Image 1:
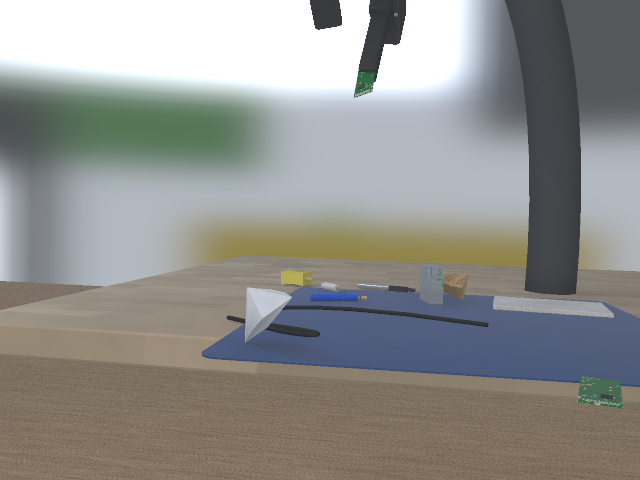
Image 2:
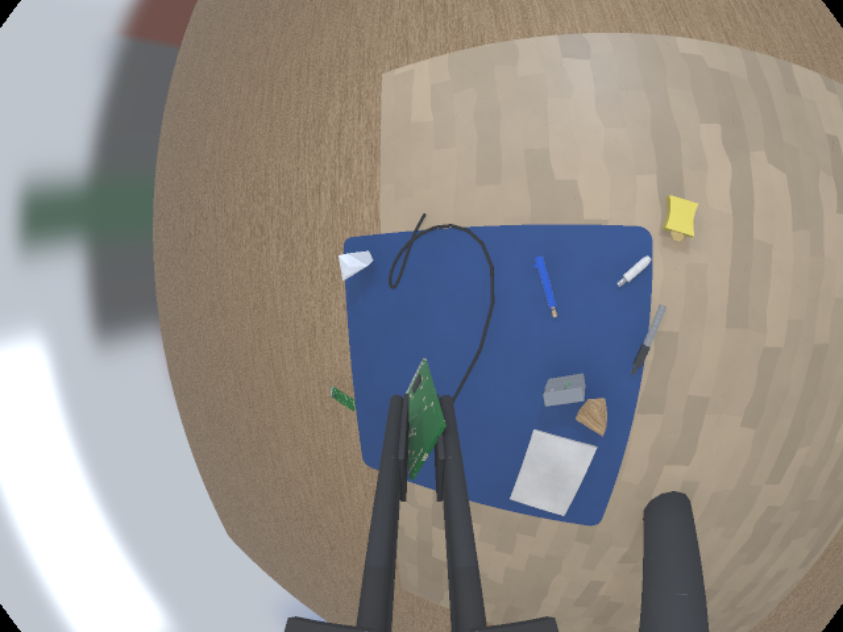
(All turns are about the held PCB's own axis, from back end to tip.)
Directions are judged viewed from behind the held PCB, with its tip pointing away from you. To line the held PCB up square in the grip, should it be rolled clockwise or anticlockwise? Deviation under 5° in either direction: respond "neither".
Anticlockwise
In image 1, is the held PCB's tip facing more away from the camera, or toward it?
Toward
